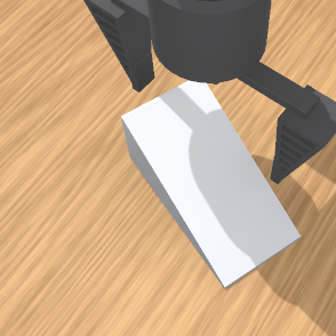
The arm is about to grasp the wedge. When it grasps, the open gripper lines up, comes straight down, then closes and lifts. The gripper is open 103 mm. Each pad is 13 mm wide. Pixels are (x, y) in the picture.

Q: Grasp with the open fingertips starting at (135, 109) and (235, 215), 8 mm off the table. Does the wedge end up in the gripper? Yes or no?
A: No
